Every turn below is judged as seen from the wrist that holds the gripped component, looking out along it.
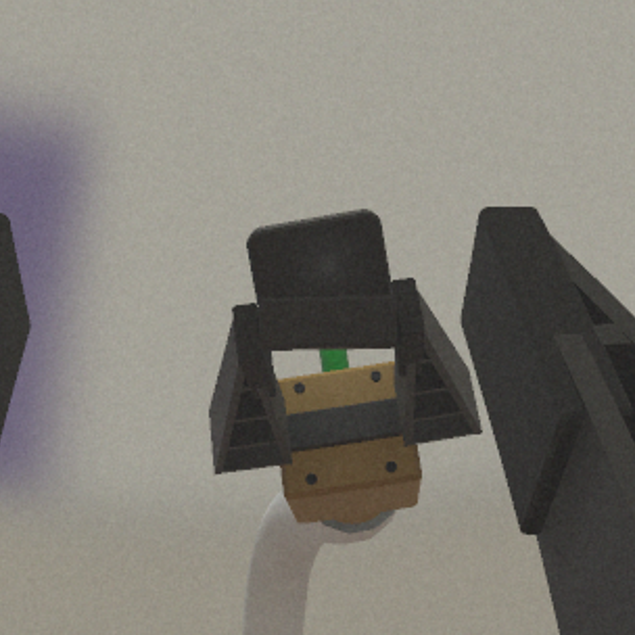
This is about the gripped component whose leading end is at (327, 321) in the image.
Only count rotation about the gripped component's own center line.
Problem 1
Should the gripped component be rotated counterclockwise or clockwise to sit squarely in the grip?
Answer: clockwise
